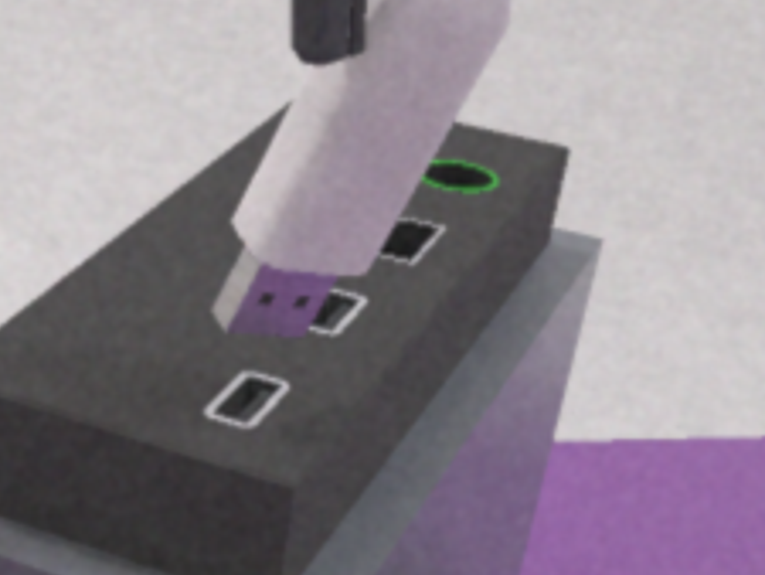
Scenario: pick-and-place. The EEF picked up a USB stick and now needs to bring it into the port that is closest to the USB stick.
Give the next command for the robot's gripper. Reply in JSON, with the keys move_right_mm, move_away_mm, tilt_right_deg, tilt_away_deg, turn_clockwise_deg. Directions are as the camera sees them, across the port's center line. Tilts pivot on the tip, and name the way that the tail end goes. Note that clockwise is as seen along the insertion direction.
{"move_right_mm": 0.1, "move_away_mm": -0.1, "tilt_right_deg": -18, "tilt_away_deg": 5, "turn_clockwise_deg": -40}
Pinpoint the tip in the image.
(257, 324)
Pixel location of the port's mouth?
(247, 399)
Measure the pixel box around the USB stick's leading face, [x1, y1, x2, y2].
[210, 310, 303, 339]
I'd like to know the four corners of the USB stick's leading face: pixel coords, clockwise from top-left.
(210, 310), (288, 316), (303, 339), (224, 333)
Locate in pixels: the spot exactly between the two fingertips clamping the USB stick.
(405, 32)
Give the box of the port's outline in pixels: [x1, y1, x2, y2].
[210, 374, 283, 424]
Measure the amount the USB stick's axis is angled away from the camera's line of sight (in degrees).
60
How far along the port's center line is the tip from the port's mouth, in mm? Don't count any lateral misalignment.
11 mm
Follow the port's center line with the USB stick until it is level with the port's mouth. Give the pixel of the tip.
(246, 398)
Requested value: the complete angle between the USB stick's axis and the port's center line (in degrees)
19
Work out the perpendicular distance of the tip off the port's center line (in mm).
0
